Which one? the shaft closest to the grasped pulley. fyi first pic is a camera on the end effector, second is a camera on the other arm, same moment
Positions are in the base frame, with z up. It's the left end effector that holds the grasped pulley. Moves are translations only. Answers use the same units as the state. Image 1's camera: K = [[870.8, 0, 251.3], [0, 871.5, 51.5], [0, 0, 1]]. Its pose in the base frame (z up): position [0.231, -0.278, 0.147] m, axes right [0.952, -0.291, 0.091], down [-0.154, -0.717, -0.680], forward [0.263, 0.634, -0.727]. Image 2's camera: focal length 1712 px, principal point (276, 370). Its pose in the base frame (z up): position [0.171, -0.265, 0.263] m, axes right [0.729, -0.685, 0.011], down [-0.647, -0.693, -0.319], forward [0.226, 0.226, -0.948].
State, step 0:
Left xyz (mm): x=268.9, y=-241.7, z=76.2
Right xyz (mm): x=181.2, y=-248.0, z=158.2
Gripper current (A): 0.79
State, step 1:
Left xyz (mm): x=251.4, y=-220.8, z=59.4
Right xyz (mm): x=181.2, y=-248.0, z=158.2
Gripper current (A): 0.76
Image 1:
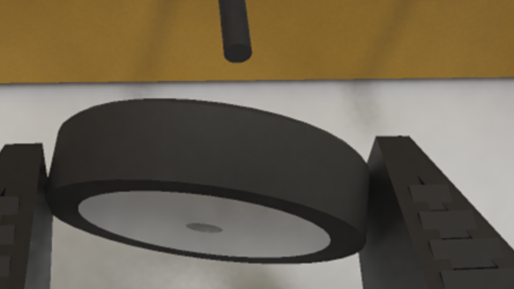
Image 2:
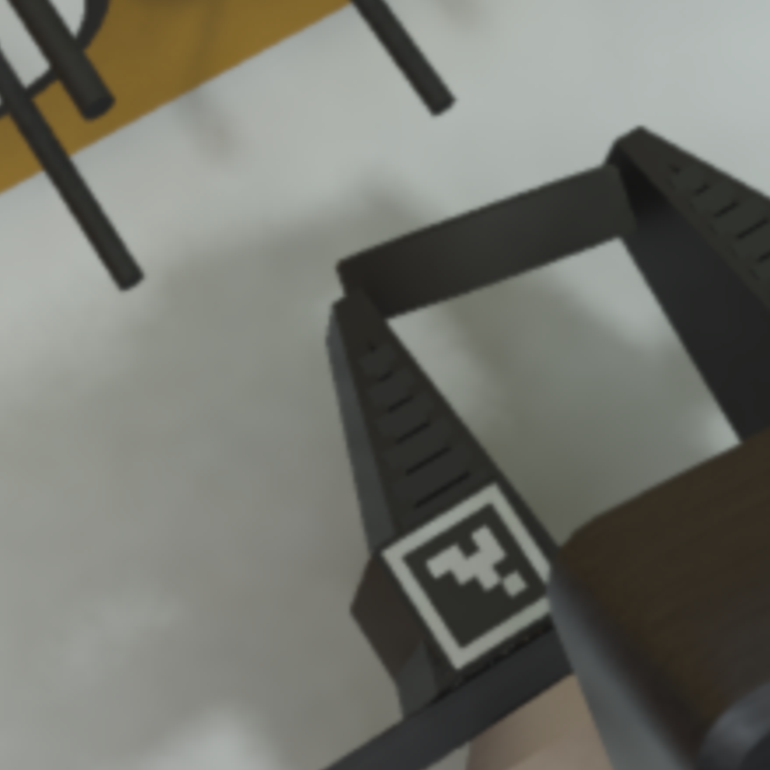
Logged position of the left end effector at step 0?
x=268.9, y=-241.7, z=76.2
